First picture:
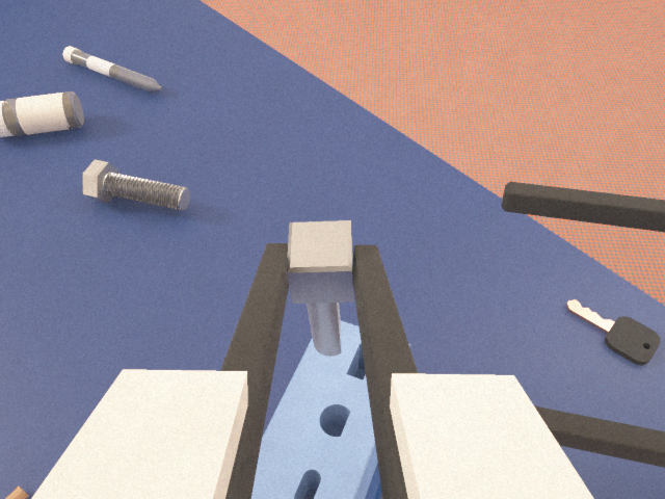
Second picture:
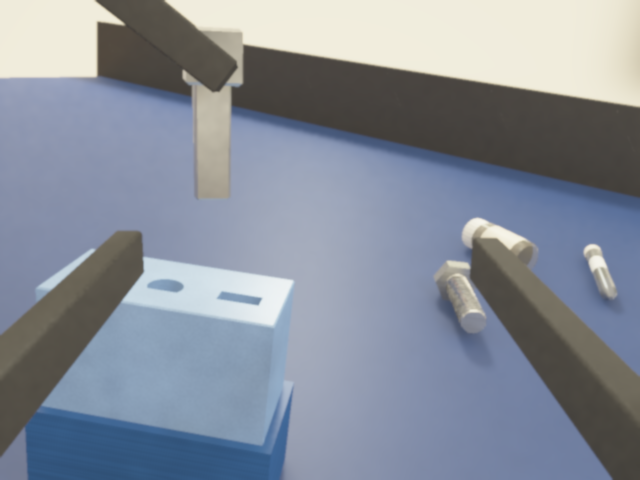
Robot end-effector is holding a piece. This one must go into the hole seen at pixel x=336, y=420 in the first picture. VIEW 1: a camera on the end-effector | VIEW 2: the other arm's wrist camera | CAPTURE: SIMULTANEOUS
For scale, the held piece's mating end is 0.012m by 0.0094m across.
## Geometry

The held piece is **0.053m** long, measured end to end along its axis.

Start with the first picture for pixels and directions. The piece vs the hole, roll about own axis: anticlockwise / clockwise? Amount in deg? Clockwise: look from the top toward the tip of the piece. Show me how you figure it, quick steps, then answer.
Across its tip, its midline runs from (319, 341) to (343, 340)
Matched to the hole, that would run from (320, 337) to (342, 344)
So it's rolled about 22° anticlockwise
So: anticlockwise, 22°
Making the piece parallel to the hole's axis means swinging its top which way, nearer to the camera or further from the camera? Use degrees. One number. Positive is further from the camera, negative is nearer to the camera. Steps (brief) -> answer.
If it were straight, the piece would be seen about 31° from end-on
It's seen about 28° from end-on
Its top leans 31 - 28 = 3° nearer to the camera, so its tip points further from the camera
So: 3
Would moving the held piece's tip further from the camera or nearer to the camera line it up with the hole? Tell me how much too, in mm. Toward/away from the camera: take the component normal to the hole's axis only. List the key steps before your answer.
The first picture: tip at (331, 341), hole at (336, 420)
The second picture: tip at (212, 197), hole at (165, 286)
Let g be the gap along the axis, d the offset away from the first picture's camera, and s the offset to the right in the first picture
s ≈ -1.6 mm
In the first picture it looks 25.5 mm out along the axis: 0.4 g + 0.92 d + 0.01 s = 25.5
In the second picture it looks 29.4 mm out along the axis: 0.91 g + 0.02 d - 0.41 s = 29.4
Solving: g = 31.3 mm, d = 14.1 mm
So: nearer, 14.1 mm
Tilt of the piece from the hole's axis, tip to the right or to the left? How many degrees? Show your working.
Tip at (331, 341)
50 mm back along its center line: (320, 251)
If it were straight, that would be at (329, 243)
The difference has a component of 9.2 px to the left
At about 3.74 px/mm, that's 9.2 / 3.74 = 2.5 mm
Its top leans asin(2.5 / 50) = 3° that way, so its tip points to the right
So: right, 3°
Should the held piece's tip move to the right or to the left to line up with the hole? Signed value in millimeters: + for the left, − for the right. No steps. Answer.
-1.6
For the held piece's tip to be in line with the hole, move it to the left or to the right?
right
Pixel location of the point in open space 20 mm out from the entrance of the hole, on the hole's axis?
(336, 395)
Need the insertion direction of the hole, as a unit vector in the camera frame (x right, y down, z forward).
[0.01, 0.65, 0.76]
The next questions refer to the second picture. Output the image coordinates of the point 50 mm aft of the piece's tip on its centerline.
(211, 39)
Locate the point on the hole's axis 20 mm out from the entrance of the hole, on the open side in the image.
(167, 230)
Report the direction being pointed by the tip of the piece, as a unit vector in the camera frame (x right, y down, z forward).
[-0.05, 0.95, 0.30]
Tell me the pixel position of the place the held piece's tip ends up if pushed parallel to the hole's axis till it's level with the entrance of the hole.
(207, 284)
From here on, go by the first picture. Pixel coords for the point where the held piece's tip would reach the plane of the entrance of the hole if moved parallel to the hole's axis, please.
(331, 384)
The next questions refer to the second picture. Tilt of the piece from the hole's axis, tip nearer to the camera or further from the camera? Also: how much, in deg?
nearer, 3°
